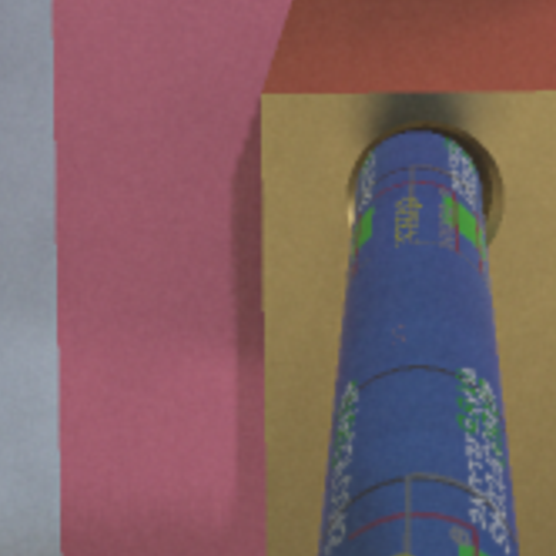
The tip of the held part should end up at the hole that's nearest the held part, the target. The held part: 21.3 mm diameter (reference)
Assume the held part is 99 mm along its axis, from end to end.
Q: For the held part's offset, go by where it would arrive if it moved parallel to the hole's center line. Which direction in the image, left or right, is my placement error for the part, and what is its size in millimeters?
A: Left, 1 mm
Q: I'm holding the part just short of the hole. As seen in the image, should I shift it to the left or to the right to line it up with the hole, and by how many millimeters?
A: To the right, 1 mm
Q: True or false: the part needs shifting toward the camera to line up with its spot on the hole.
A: False
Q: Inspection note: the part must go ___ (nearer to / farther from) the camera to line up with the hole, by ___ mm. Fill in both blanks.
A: Farther from, 5 mm
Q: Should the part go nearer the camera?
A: No
